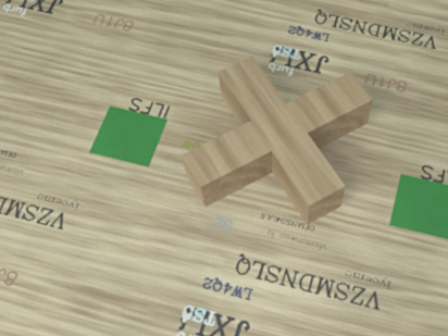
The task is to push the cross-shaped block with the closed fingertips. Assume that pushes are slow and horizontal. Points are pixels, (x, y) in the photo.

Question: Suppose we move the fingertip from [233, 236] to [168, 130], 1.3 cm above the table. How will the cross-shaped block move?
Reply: It slides, and turns clockwise by about 40° (seen from above).
